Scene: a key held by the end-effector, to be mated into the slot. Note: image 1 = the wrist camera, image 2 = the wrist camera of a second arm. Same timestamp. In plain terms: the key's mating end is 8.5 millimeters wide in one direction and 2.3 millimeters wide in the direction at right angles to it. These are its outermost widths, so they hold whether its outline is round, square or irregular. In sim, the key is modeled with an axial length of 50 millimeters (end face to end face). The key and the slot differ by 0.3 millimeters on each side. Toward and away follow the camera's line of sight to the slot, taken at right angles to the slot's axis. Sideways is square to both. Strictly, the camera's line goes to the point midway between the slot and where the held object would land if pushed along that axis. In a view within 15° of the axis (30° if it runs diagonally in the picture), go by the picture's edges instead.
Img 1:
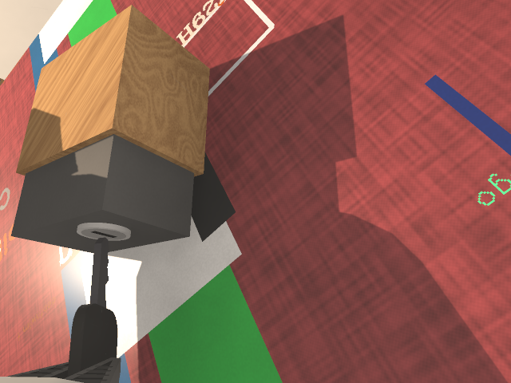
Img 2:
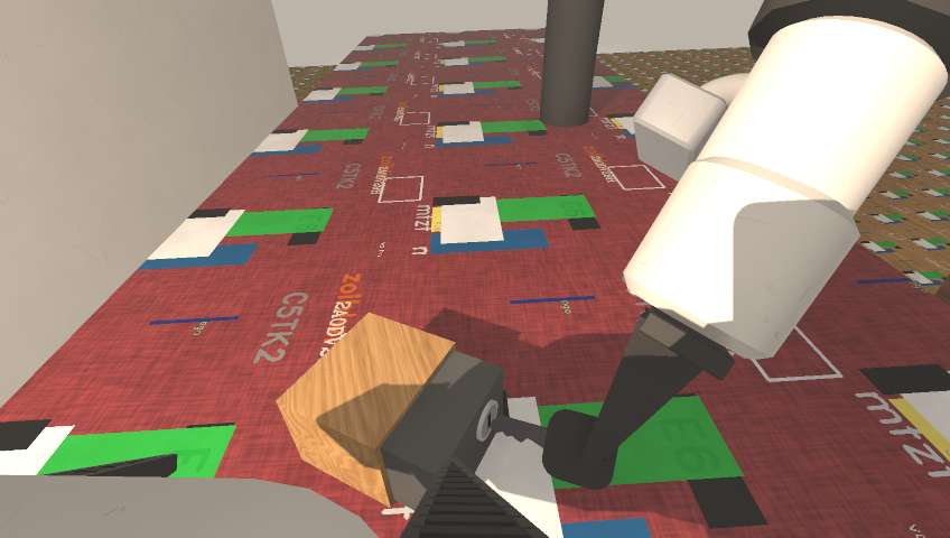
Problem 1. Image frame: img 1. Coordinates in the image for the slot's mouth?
(104, 234)
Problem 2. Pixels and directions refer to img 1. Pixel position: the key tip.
(103, 238)
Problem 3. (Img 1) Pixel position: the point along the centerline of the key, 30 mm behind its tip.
(97, 331)
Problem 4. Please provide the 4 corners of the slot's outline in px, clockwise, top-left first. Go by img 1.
(89, 232), (94, 230), (118, 236), (112, 237)
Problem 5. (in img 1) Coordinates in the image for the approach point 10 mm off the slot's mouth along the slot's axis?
(99, 263)
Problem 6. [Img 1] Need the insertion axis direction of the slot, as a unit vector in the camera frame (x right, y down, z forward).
[0.01, -0.93, 0.36]
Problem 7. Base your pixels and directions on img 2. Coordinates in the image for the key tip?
(491, 423)
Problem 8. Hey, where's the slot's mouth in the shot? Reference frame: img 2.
(489, 421)
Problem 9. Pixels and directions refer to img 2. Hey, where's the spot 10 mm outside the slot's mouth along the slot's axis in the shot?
(511, 430)
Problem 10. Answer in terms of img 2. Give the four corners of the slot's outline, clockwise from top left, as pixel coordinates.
(490, 411), (490, 425), (487, 430), (487, 416)
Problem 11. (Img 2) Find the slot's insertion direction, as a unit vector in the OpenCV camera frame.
[-0.89, -0.24, 0.39]
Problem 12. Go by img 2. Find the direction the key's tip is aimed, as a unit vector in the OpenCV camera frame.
[-0.94, -0.17, 0.29]
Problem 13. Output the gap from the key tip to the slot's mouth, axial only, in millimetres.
1.4 mm
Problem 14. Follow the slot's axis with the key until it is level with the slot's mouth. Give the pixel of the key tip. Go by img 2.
(488, 422)
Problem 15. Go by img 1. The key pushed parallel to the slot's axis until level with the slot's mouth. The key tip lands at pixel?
(104, 234)
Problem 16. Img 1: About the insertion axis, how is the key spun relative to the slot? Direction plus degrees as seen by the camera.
CW 34°
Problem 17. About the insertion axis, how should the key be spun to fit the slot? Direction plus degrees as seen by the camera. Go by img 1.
CCW 34°
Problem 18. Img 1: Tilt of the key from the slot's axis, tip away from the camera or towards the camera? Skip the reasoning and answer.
away
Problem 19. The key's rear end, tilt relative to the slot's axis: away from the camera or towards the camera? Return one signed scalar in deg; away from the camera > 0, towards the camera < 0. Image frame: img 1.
-6
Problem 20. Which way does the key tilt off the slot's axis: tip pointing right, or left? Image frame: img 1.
left
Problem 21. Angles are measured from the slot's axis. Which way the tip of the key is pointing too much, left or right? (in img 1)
It points too much to the left.
